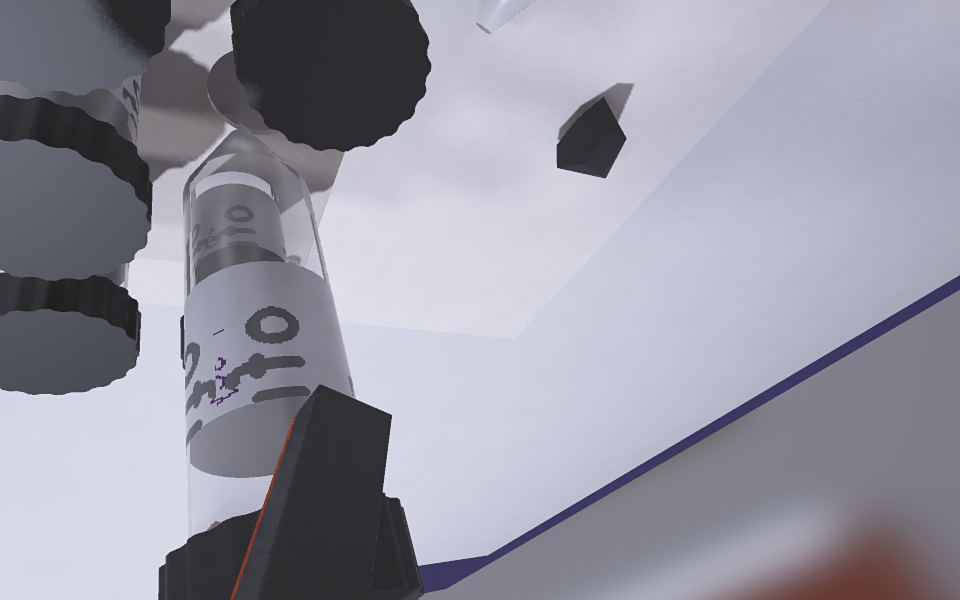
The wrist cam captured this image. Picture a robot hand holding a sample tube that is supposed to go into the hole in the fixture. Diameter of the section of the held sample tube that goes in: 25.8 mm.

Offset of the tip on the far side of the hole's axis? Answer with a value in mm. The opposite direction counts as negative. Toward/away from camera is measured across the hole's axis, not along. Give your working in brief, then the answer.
Tip at (242, 140), hole at (259, 93)
Gap along the axis ≈ 26.1 mm
Pushed straight in, it lands at (235, 84)
Its miss has a component of 9.7 px toward the camera
Scale that way ≈ 3.42 px/mm
Offset = 9.7 / 3.42 = 2.8 mm
=> -2.8

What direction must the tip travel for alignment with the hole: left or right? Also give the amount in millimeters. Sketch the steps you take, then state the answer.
Tip at (242, 140), hole at (259, 93)
Gap along the axis ≈ 26.1 mm
Pushed straight in, it lands at (235, 84)
Its miss has a component of 23.3 px left
Scale that way ≈ 3.91 px/mm
Offset = 23.3 / 3.91 = 6.0 mm
=> right, 6.0 mm

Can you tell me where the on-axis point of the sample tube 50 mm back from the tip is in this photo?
(261, 293)

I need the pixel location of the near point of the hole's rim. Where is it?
(253, 47)

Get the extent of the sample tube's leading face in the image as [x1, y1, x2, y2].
[227, 129, 256, 151]

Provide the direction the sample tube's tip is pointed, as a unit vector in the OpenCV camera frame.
[-0.33, -0.76, 0.57]
